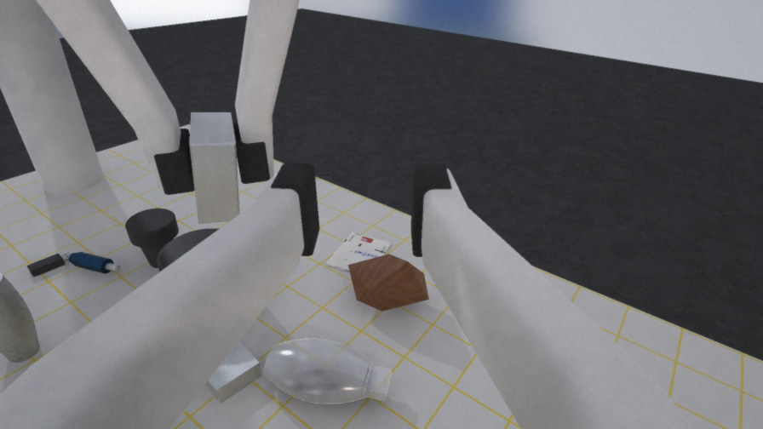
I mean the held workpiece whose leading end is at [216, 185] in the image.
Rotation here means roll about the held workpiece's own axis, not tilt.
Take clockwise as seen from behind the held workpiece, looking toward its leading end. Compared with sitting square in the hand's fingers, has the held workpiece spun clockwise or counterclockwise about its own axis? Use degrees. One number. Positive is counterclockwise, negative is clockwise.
6

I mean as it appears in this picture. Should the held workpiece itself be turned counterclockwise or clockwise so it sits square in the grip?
Counterclockwise

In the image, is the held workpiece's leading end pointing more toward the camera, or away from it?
Toward
